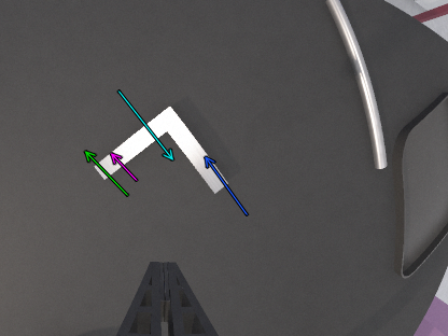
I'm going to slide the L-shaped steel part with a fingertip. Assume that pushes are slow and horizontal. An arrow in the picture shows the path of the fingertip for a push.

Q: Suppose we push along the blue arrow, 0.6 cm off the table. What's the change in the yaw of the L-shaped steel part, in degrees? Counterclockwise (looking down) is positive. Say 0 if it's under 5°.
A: 13
